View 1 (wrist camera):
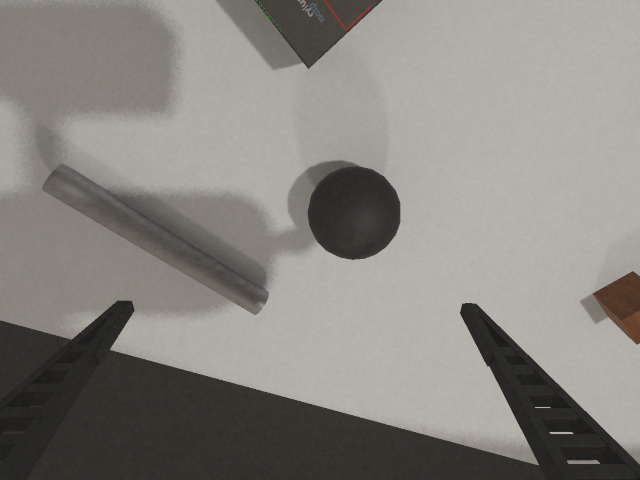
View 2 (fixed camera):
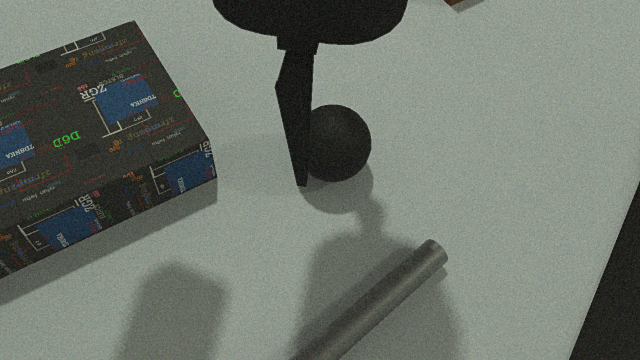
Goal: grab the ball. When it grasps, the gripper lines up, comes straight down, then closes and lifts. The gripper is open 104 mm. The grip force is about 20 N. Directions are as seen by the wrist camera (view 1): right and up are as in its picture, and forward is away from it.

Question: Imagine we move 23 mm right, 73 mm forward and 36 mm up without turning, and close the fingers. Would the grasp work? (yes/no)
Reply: yes
